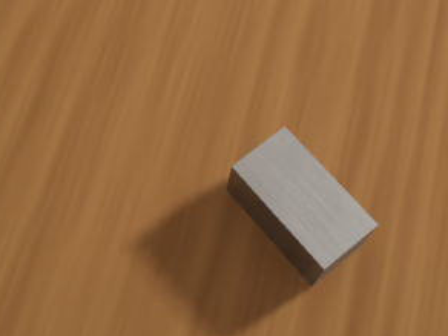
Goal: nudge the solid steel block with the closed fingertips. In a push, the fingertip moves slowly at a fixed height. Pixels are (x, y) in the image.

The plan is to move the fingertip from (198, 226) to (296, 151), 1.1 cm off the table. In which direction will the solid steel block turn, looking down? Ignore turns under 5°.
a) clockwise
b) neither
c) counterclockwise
a

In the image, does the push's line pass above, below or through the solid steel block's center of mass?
Above it

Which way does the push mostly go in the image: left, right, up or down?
right
